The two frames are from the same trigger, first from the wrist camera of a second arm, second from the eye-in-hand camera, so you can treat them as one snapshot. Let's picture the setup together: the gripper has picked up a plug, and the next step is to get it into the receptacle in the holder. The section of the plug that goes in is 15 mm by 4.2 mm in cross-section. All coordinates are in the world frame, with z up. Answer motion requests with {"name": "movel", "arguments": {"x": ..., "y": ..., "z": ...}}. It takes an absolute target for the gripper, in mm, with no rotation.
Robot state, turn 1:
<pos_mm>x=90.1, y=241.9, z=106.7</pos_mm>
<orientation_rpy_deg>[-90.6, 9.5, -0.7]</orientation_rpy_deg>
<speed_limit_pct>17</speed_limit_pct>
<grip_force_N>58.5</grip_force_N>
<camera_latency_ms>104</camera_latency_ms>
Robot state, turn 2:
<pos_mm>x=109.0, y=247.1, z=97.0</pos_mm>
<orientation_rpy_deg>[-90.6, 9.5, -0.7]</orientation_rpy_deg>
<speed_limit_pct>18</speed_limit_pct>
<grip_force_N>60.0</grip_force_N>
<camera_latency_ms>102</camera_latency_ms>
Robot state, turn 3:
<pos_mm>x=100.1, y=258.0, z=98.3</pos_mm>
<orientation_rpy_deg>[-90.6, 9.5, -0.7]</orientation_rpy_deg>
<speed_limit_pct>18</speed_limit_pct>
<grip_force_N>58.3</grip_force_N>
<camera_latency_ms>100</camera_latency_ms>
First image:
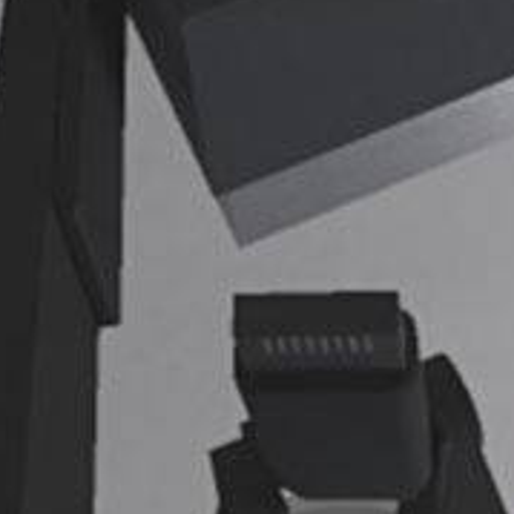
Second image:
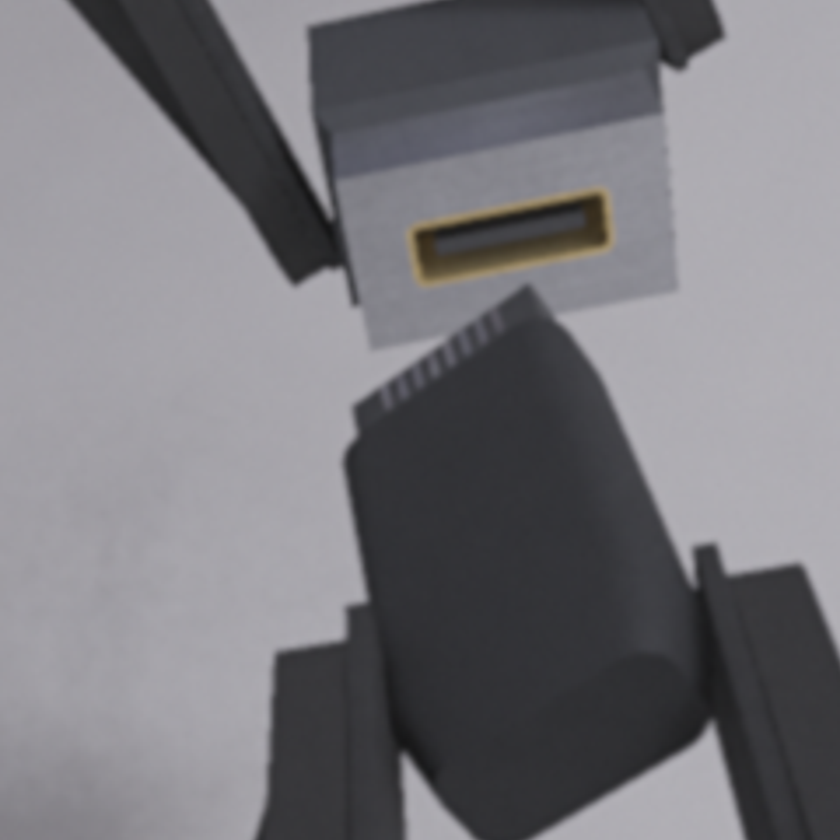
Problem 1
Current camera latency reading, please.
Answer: 100 ms
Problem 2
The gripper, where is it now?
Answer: x=100.1, y=258.0, z=98.3
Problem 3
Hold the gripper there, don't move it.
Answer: {"name": "movel", "arguments": {"x": 100.1, "y": 258.0, "z": 98.3}}
